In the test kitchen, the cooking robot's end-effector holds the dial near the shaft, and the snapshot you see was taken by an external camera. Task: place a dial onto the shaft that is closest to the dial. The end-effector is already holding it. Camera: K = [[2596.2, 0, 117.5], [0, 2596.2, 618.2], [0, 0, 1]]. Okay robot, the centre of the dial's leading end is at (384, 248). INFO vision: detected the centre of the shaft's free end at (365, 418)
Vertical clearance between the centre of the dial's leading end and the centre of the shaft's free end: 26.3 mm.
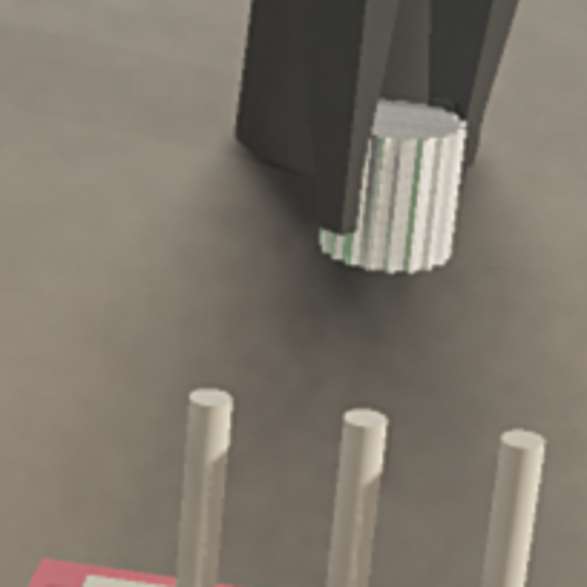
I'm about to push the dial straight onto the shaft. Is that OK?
Yes. It's lined up and straight, so guide it straight on.
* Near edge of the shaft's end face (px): (364, 426)
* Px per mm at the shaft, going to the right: 6.8
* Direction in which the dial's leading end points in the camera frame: [-0.06, 0.88, 0.47]
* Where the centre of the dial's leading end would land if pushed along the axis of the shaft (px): (365, 418)
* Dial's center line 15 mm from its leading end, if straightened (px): (395, 146)
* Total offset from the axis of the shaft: 0.0 mm
